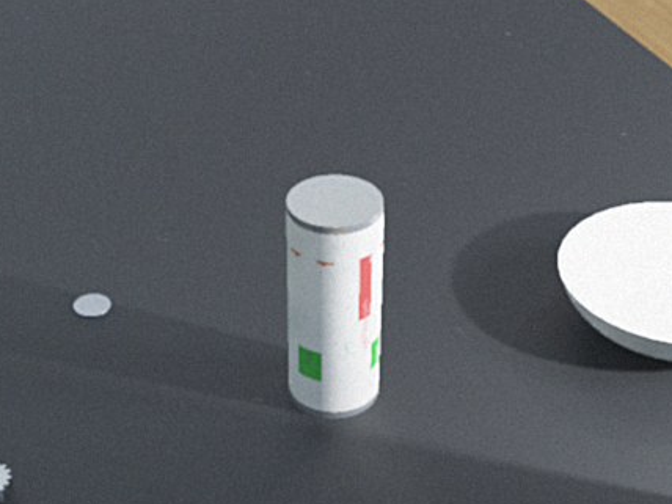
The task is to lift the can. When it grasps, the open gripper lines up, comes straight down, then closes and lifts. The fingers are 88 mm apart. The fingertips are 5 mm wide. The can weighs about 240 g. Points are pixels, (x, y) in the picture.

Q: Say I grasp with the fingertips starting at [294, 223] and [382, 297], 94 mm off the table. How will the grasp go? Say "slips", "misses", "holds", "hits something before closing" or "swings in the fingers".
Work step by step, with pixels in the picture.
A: Way in: clear.
The fingers overlap it by 40 mm from their tips.
Width at the pads: 52 mm
Once gripped, the pads press on it head-on.
Weight: about 240 g
Center of mass: [334, 299], 2 mm horizontally from the middle of where it's gripped
The pads can hold that.
Answer: holds
